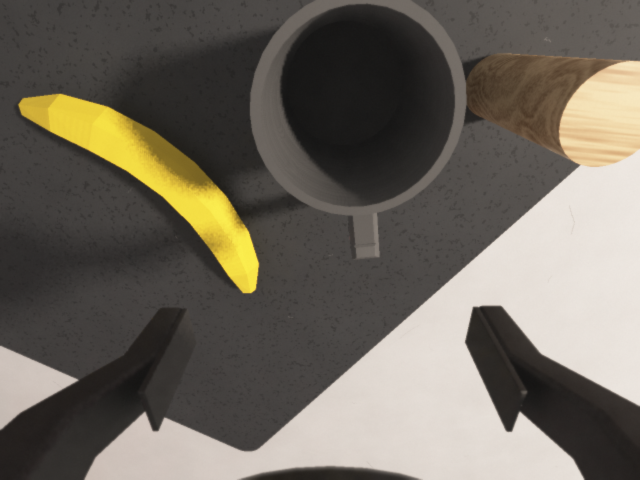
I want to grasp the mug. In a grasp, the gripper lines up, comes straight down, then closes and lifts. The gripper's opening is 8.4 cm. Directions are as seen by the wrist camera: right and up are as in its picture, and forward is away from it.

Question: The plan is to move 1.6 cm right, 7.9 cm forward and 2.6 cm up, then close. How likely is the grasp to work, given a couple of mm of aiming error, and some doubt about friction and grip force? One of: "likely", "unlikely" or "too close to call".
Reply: too close to call

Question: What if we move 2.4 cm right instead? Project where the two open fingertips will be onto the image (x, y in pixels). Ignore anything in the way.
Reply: [269, 326] and [546, 325]

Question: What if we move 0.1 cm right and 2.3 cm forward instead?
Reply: [216, 311] and [445, 309]
